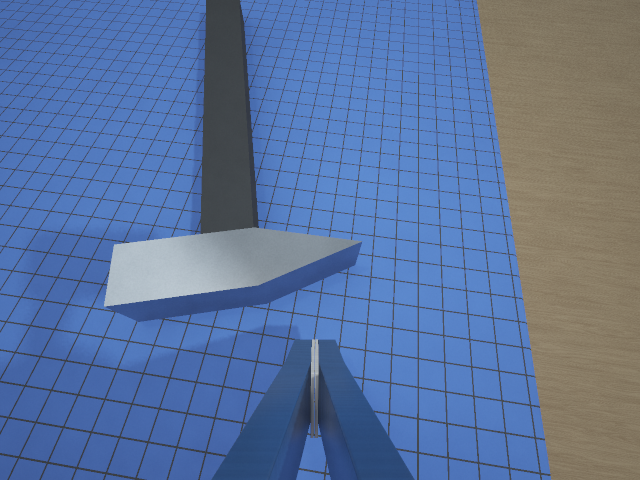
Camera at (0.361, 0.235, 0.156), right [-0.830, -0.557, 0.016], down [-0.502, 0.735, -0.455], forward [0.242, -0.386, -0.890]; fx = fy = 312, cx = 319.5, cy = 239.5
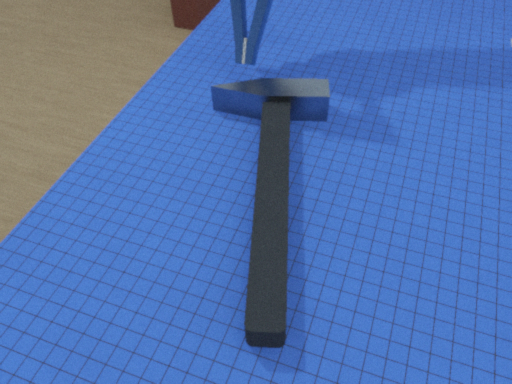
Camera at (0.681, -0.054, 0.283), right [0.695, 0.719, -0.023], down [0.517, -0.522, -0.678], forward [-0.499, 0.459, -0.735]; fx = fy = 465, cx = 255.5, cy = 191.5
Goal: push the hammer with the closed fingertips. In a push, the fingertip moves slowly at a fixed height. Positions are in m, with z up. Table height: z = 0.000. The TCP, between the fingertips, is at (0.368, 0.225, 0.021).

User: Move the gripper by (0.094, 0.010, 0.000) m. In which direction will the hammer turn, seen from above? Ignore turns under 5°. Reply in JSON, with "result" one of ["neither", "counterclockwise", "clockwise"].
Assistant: {"result": "clockwise"}

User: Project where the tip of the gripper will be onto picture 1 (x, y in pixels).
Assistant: (134, 263)

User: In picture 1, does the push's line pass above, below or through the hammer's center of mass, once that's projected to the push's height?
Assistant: Below it
